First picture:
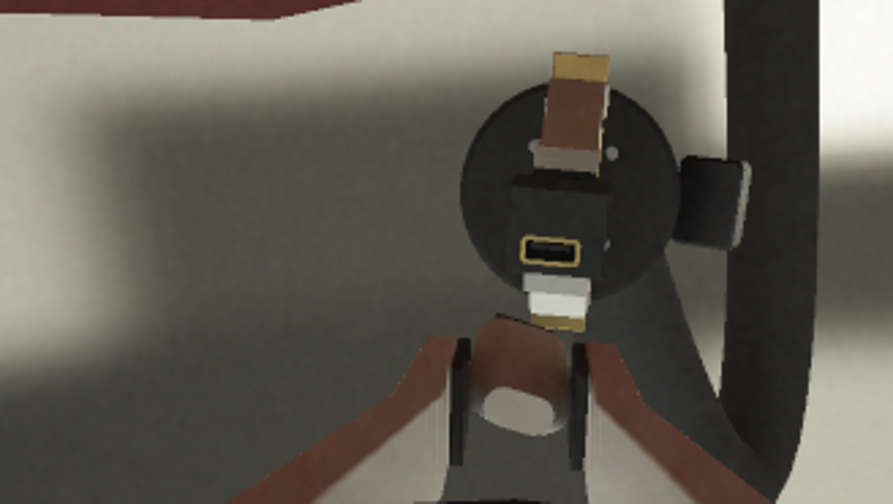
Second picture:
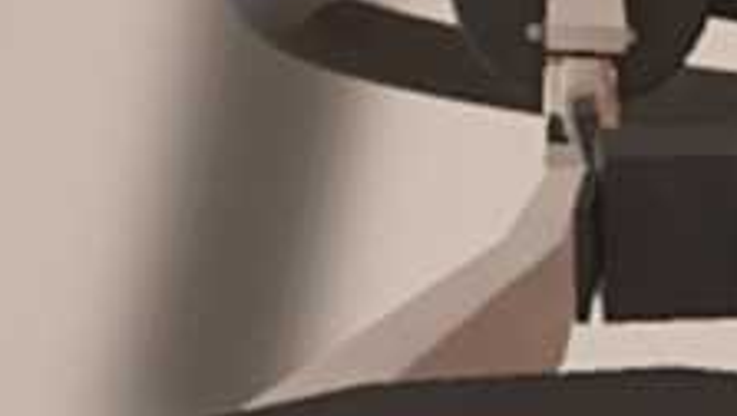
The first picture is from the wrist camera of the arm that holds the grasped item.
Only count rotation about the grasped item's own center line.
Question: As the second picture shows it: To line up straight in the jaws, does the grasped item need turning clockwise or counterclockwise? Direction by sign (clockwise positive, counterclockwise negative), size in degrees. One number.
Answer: 16
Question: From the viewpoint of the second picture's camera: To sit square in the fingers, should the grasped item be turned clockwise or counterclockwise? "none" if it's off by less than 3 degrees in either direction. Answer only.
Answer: clockwise
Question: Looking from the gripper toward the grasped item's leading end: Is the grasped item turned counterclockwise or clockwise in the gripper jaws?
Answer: clockwise
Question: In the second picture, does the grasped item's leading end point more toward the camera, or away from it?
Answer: toward
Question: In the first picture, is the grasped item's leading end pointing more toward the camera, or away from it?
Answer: away
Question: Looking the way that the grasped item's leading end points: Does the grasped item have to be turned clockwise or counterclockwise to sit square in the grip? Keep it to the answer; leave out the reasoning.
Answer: counterclockwise
